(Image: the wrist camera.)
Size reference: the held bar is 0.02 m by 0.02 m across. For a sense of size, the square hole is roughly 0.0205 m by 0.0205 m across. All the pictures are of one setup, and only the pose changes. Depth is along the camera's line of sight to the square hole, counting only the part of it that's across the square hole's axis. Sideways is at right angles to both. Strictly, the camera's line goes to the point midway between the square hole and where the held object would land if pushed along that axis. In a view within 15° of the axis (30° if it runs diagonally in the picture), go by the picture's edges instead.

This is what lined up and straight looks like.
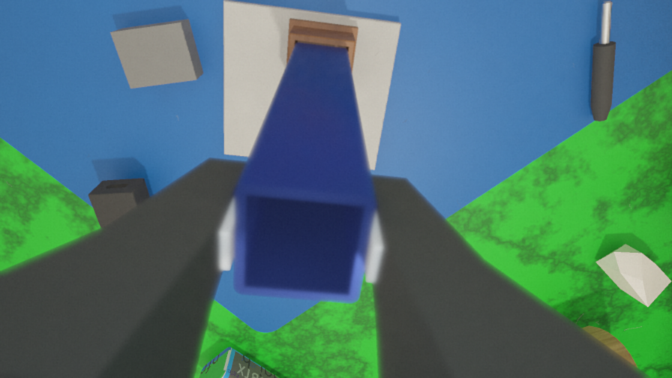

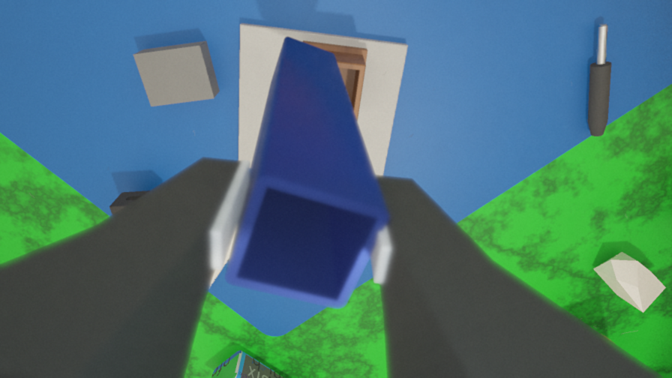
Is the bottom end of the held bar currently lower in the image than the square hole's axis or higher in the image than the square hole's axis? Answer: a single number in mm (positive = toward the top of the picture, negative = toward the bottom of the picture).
10.8

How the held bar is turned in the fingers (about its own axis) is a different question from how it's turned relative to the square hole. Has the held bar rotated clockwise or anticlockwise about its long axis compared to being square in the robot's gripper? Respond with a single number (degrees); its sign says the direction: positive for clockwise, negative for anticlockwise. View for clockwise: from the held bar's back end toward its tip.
14

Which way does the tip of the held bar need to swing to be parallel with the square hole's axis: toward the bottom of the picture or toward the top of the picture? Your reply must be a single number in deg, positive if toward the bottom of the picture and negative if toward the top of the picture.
0

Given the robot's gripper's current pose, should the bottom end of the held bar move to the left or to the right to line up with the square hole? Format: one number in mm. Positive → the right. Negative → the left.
11.0

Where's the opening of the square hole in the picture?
(331,92)

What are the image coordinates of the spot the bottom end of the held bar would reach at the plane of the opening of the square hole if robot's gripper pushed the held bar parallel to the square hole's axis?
(303,65)

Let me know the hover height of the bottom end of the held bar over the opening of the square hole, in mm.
8.5

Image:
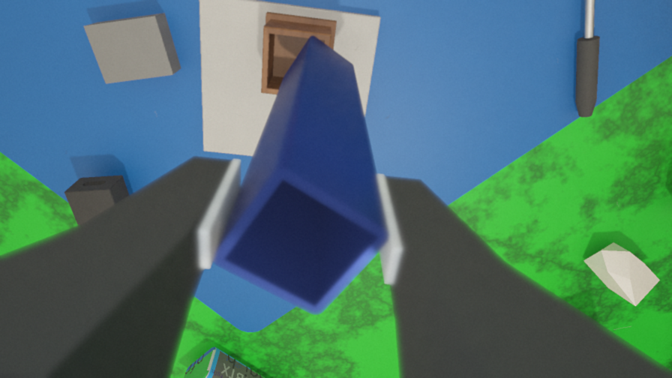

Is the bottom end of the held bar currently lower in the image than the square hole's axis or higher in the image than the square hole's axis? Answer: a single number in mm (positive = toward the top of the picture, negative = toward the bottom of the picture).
-2.7

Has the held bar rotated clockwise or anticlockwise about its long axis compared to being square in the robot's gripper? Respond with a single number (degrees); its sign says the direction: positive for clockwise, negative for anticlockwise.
29

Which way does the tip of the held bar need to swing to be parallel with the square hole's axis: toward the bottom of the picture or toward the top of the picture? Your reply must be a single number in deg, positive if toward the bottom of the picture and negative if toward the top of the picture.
0

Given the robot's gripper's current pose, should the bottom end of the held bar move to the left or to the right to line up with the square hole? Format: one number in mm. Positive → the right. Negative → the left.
-9.0

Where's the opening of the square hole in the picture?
(295,64)

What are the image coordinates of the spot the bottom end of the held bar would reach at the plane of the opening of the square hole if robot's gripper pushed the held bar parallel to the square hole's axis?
(318,72)

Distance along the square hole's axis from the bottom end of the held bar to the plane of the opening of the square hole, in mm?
Can't tell exactly when looking along the axis: roughly 0 to 11 mm. A side view would settle it.

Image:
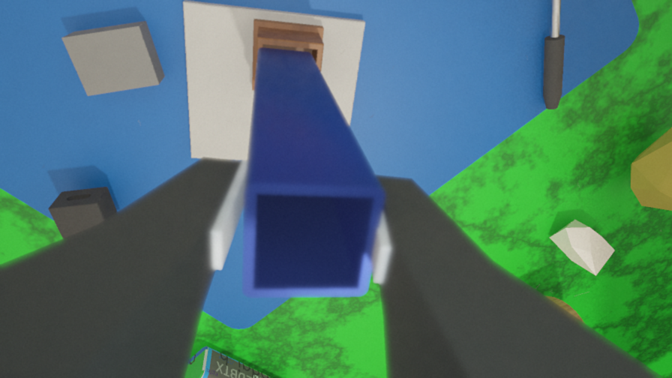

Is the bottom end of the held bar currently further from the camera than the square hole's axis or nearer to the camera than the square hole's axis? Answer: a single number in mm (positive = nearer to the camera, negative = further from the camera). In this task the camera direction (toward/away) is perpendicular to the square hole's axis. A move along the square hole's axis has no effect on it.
-0.2

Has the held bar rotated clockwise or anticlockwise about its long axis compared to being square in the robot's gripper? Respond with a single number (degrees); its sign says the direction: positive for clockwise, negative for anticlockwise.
0

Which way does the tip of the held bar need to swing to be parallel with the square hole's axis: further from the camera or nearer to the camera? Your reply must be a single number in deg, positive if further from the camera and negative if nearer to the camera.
-4

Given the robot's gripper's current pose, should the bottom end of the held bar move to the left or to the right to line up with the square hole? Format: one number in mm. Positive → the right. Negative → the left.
2.0

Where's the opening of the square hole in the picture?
(288,74)

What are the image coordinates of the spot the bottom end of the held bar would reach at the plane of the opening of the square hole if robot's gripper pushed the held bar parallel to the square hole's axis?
(283,75)

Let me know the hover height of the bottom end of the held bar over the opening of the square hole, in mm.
2.2

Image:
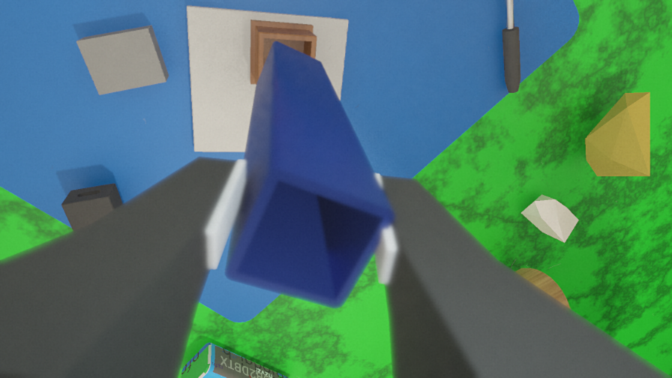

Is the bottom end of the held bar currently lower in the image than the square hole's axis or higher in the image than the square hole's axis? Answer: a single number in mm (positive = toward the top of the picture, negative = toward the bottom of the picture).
0.8

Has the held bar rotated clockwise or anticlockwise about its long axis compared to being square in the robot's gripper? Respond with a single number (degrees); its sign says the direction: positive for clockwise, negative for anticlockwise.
19

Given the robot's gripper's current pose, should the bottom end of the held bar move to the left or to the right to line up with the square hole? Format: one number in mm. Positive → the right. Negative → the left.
2.4

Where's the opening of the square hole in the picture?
(287,64)

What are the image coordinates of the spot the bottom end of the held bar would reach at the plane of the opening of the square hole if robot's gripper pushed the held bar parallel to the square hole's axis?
(281,62)

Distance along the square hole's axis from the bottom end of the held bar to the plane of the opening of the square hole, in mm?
Can't tell exactly when looking along the axis: roughly 18 to 39 mm. A side view would settle it.

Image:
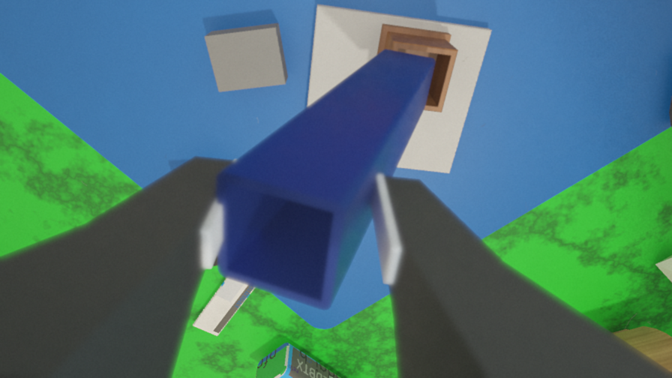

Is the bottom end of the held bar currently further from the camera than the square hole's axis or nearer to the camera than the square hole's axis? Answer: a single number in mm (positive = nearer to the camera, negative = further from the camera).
4.6

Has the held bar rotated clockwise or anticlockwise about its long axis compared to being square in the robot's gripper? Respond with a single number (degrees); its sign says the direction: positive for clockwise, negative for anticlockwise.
0

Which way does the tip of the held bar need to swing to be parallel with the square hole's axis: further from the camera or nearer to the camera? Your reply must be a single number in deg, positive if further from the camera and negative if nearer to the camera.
-13

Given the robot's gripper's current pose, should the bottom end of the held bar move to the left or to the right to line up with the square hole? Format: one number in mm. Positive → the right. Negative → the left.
5.2

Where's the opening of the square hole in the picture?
(418,78)

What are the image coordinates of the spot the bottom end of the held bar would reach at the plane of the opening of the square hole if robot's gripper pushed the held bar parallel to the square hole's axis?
(401,76)

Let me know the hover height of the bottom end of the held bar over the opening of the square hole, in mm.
5.9

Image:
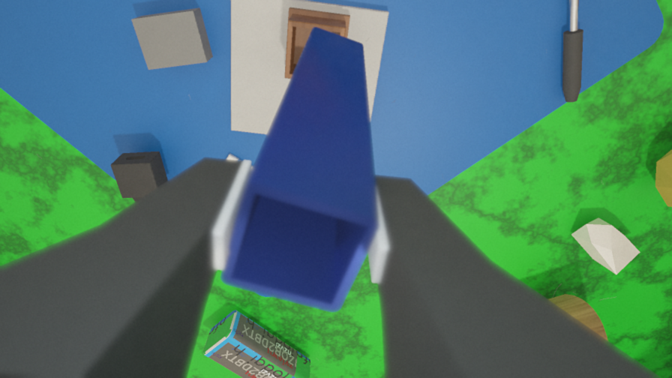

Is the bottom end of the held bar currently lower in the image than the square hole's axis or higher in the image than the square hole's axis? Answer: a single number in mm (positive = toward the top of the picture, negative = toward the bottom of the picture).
3.4

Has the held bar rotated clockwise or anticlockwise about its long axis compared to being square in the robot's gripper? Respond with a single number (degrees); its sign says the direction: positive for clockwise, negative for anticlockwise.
12

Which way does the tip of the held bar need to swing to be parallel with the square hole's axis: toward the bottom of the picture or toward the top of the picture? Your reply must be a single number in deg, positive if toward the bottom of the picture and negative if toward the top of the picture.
2

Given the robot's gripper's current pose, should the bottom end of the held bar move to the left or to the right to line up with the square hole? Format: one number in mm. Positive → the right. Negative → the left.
-7.8

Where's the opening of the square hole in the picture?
(314,53)

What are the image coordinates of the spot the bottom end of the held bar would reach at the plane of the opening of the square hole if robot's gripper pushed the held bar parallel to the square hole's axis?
(331,45)

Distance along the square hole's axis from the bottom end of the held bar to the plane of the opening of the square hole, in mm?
Can't tell exactly when looking along the axis: roughly 21 to 42 mm. A side view would settle it.

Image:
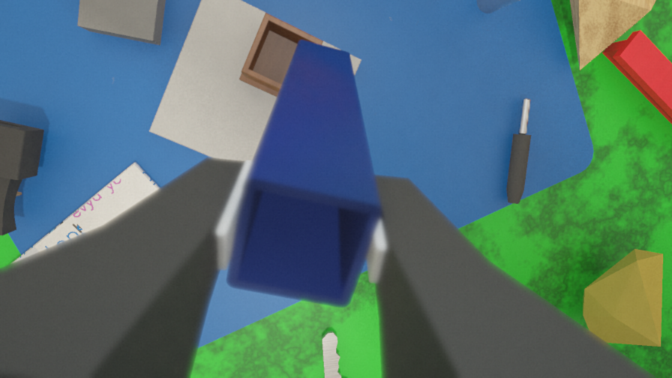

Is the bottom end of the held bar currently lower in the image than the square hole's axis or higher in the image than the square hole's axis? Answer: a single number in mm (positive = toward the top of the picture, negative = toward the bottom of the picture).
-7.0

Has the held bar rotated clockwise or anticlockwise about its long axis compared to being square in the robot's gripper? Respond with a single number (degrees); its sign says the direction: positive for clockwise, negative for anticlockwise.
8

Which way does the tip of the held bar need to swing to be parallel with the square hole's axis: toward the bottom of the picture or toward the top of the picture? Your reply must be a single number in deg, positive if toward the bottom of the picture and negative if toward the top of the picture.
19

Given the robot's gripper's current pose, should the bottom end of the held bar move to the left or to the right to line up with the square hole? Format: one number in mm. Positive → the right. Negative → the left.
-13.6

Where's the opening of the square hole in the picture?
(282,56)

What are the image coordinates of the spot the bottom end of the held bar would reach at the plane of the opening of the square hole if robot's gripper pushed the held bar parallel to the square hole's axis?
(316,74)

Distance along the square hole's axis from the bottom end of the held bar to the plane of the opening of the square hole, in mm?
Can't tell exactly when looking along the axis: roughly 3 to 22 mm. A side view would settle it.
